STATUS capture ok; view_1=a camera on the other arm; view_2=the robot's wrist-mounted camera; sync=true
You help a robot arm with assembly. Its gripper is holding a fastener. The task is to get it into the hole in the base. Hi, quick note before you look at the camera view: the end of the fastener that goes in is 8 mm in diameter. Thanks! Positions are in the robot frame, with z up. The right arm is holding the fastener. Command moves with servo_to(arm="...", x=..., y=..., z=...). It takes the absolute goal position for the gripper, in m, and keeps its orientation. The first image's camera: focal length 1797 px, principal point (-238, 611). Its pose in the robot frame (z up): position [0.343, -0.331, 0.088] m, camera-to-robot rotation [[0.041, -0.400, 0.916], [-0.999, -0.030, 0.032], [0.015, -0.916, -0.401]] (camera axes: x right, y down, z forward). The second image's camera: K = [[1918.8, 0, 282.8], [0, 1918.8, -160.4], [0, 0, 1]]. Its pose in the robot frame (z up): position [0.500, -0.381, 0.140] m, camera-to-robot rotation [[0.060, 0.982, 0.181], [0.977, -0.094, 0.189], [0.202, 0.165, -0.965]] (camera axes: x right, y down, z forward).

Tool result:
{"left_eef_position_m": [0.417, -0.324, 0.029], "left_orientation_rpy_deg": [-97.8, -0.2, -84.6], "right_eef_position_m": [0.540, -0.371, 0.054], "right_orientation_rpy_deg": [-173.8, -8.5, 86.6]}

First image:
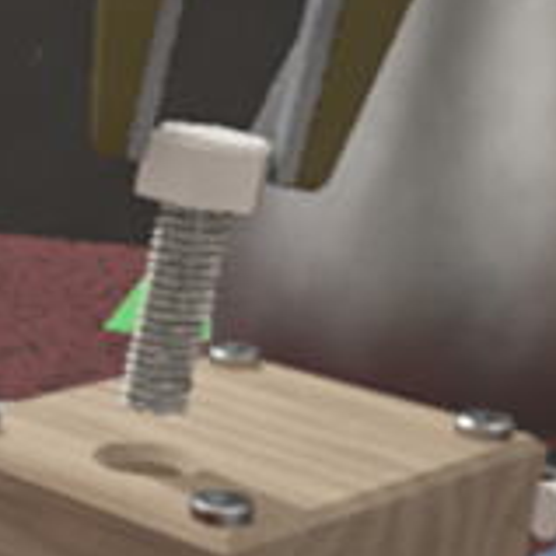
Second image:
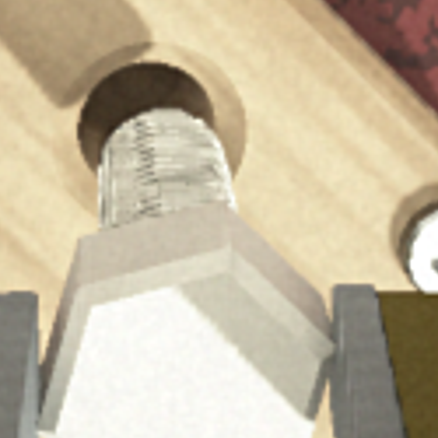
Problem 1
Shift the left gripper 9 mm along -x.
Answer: servo_to(arm="left", x=0.408, y=-0.324, z=0.029)
